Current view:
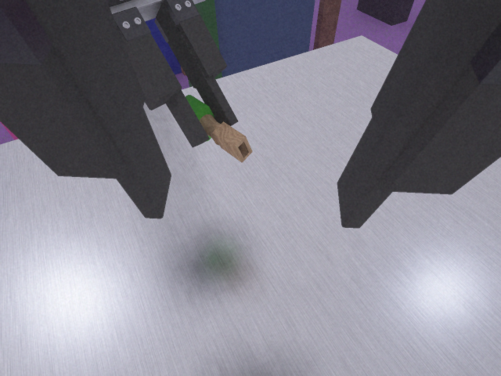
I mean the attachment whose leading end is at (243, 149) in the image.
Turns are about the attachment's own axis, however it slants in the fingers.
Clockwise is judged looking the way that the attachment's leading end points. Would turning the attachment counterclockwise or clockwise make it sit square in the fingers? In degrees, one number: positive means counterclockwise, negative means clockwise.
18
